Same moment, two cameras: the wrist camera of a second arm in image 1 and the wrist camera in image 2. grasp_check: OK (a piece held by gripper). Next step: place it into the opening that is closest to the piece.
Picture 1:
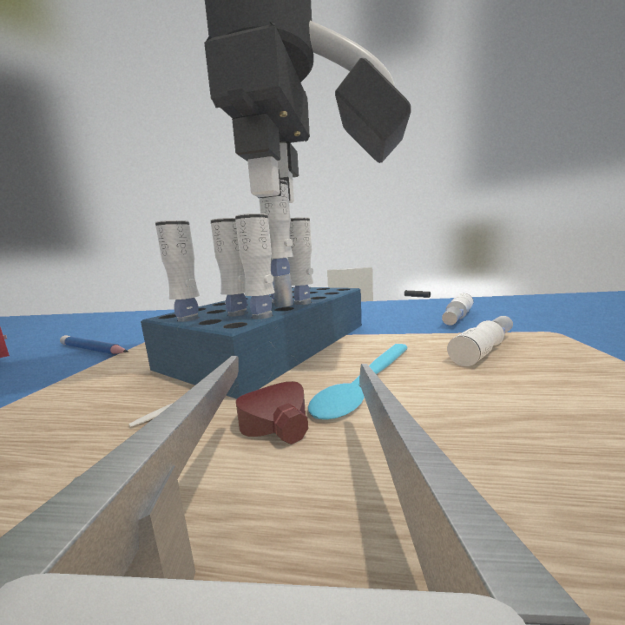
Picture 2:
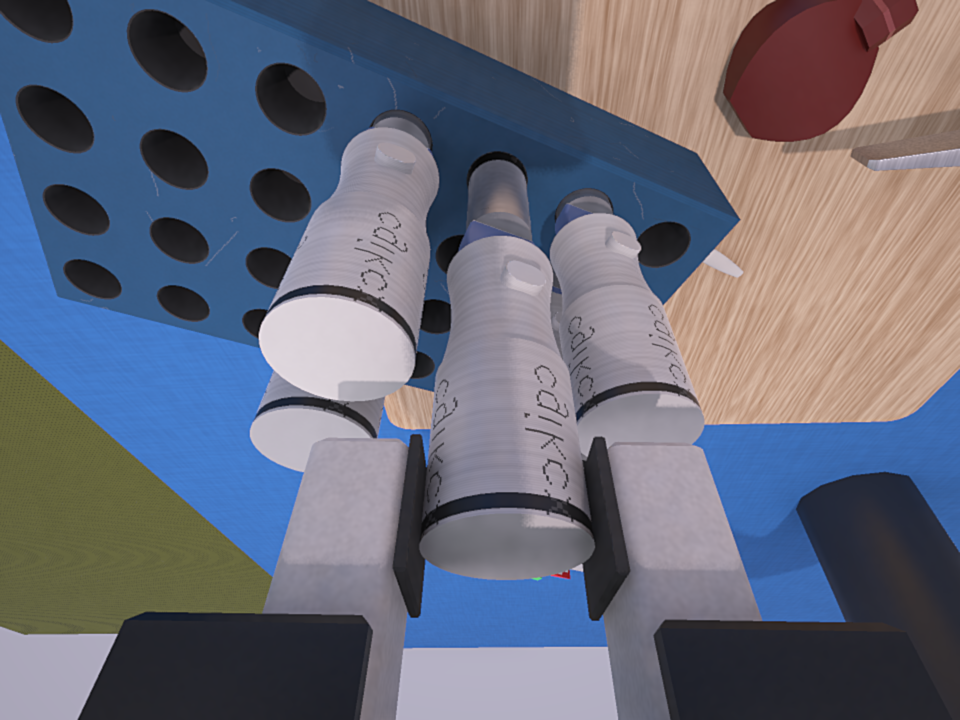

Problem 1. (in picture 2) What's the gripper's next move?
It's lined up and straight, so push it straight in.
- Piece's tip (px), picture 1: (284, 305)
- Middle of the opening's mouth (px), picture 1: (284, 309)
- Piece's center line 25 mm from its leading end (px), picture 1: (281, 274)
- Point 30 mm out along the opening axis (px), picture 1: (281, 271)
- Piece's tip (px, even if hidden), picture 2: (497, 186)
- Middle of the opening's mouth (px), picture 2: (497, 181)
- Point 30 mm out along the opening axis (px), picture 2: (498, 249)
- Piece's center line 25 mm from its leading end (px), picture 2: (498, 244)
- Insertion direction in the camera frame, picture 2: [0.01, -0.73, 0.68]
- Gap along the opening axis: 3.0 mm
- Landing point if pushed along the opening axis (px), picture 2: (497, 180)
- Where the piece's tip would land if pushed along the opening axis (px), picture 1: (284, 309)
